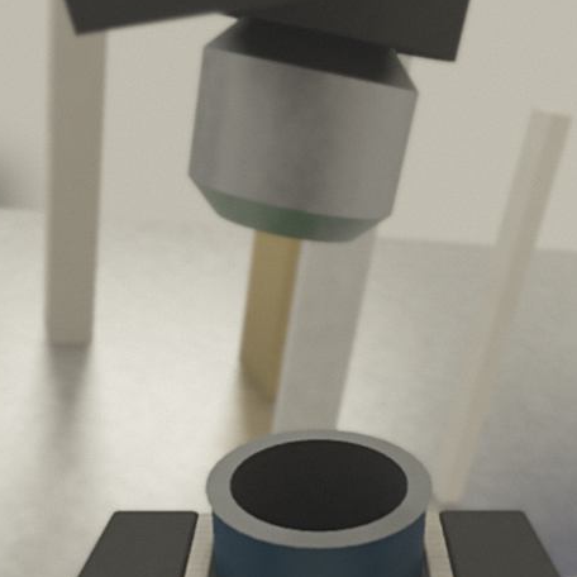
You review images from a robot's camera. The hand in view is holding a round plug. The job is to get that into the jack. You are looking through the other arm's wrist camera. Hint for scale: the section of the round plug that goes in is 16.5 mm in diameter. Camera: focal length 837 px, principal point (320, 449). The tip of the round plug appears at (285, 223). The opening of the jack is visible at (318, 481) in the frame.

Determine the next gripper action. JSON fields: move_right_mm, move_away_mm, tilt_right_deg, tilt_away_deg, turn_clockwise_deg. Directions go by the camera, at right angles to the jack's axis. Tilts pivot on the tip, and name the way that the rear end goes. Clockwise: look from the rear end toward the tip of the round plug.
{"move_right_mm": 2.7, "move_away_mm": 1.3, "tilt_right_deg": -11, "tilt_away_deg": -4, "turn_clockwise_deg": 0}

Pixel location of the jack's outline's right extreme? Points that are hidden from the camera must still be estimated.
(407, 480)

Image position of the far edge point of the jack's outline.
(317, 439)

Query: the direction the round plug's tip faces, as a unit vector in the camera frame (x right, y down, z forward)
[-0.19, 0.89, 0.41]

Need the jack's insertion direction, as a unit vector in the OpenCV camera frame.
[0.00, 0.88, 0.48]

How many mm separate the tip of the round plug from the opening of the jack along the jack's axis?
25 mm

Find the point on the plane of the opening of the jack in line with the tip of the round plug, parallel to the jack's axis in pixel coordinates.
(290, 489)

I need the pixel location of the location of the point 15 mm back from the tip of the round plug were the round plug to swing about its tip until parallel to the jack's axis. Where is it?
(281, 14)

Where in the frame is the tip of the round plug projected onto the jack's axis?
(318, 219)

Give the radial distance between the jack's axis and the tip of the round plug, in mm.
3 mm
